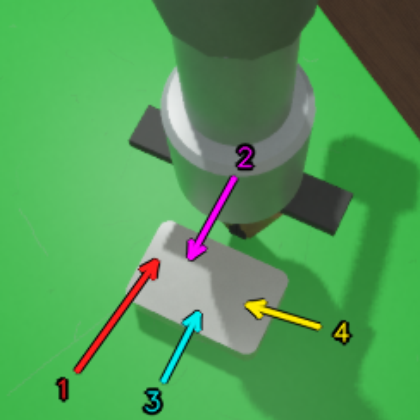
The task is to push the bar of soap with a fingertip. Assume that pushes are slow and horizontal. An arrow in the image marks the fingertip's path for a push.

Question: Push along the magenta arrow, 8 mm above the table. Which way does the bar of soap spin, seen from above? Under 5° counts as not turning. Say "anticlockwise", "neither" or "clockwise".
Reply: anticlockwise
